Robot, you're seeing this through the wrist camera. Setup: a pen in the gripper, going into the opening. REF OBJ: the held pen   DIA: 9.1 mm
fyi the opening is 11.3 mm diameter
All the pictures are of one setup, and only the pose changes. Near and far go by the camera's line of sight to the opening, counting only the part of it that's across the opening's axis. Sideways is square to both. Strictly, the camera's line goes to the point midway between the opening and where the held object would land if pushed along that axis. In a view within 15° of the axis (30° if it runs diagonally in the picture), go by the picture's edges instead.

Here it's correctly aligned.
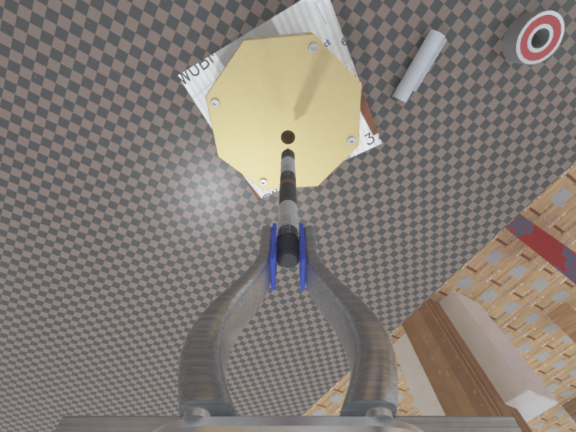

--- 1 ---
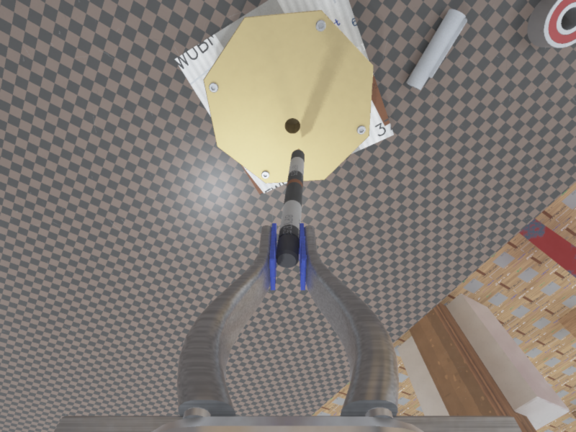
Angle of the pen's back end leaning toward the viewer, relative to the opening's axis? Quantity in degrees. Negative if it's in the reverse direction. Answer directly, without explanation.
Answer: 0

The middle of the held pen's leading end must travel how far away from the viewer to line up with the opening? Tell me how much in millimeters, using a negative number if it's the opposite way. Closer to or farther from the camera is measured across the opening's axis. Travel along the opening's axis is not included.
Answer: -13.4

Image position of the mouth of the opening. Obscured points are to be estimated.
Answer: x=292, y=126

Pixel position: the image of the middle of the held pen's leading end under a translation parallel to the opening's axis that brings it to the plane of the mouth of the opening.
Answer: x=298, y=144

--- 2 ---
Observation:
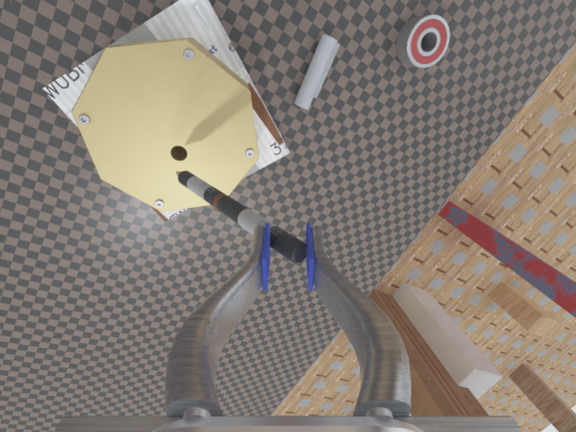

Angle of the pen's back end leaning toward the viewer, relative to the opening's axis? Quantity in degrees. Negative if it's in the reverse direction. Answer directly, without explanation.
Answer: 18

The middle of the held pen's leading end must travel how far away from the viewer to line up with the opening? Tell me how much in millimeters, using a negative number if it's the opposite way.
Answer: -4.4

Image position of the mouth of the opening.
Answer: x=178, y=153

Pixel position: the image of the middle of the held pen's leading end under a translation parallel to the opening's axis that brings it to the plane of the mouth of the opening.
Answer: x=180, y=160
